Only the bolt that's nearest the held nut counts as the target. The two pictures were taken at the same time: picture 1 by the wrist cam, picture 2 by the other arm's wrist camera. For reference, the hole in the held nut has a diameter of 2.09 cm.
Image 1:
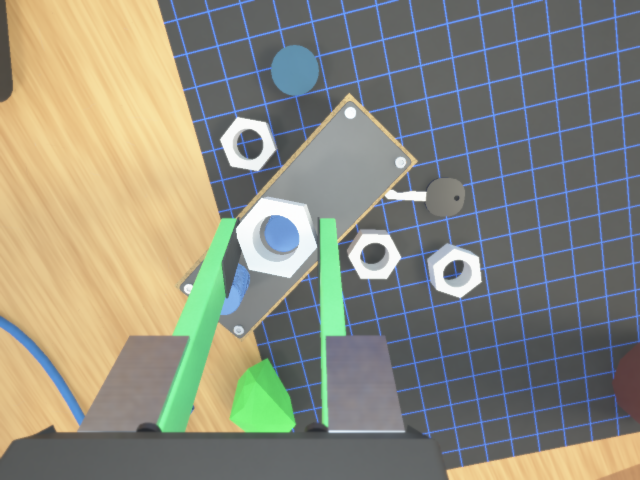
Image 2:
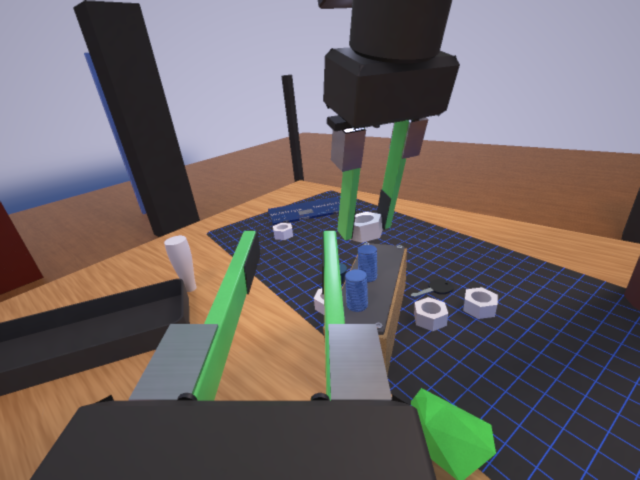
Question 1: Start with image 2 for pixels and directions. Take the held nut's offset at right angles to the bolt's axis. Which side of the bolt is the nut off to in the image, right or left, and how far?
Left, 1.6 mm

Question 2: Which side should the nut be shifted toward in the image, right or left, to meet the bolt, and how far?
Right, 1.6 mm

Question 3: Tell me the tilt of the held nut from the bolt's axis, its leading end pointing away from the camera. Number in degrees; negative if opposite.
-2

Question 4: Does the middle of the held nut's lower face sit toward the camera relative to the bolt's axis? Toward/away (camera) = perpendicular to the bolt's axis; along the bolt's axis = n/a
no

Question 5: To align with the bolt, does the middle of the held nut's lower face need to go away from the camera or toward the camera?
toward

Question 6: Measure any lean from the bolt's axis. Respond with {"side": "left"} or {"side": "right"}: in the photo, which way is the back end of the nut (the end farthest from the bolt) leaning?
{"side": "left"}

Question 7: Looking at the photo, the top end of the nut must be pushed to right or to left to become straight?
right
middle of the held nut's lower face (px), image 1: x=281, y=233
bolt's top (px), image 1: x=283, y=234
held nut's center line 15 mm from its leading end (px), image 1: x=276, y=237
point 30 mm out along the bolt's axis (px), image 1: x=278, y=248
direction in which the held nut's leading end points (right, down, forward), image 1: [0.06, -0.14, 0.99]
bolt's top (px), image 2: x=367, y=248
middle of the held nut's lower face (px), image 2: x=365, y=234
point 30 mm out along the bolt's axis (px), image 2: x=366, y=221
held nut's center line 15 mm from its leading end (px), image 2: x=363, y=220
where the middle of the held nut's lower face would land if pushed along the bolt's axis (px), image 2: x=365, y=247
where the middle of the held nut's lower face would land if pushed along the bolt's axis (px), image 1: x=283, y=227
